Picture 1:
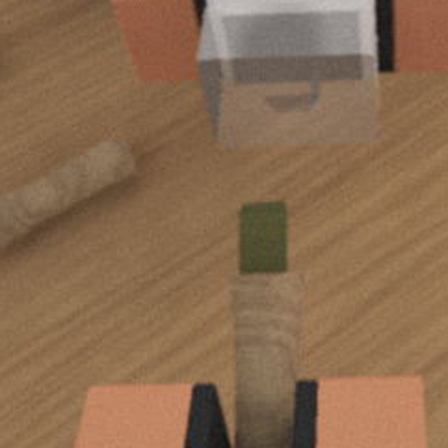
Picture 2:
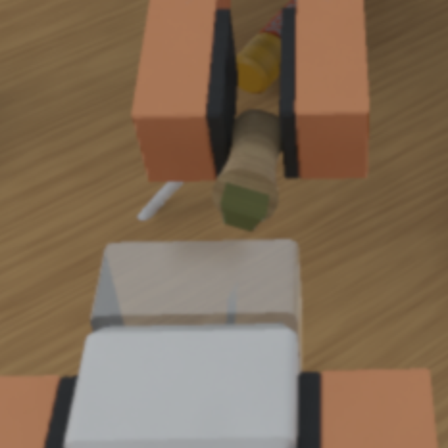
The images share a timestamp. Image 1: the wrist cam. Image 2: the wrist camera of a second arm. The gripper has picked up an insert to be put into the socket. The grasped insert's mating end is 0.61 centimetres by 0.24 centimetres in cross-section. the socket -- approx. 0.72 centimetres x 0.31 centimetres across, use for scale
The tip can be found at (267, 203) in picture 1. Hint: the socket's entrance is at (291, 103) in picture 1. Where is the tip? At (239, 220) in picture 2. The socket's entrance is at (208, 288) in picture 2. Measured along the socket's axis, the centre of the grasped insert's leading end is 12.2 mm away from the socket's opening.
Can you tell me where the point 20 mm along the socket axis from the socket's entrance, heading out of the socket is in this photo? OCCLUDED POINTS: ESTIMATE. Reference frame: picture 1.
(284, 246)

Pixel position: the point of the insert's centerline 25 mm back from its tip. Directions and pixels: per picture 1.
(266, 434)

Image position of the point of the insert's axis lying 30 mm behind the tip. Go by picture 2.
(257, 143)

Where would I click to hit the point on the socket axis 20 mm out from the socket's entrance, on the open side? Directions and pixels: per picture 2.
(221, 157)

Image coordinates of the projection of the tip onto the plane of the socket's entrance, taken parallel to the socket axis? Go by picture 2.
(233, 304)

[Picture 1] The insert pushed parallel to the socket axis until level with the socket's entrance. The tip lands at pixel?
(273, 120)

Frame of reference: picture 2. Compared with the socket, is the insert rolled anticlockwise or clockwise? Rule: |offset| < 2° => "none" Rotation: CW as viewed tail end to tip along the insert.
anticlockwise

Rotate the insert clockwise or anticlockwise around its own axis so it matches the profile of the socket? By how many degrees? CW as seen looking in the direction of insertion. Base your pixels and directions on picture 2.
clockwise, 19°

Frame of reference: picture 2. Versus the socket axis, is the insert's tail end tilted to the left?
no

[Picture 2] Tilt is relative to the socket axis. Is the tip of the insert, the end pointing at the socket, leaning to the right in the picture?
No

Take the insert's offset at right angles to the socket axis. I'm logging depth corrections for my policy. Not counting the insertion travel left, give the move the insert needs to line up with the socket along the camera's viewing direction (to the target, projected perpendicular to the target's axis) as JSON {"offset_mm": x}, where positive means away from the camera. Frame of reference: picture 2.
{"offset_mm": -2.8}

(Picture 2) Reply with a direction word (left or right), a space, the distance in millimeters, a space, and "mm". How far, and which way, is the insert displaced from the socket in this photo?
right 3.1 mm

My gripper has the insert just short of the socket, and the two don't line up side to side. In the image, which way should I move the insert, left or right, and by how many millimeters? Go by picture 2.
Left, 3.1 mm

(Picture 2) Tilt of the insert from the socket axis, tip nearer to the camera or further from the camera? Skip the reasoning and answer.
nearer

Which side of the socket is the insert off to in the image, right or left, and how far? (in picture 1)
Left, 2.2 mm

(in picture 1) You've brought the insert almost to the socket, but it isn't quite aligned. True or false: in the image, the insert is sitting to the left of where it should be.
True
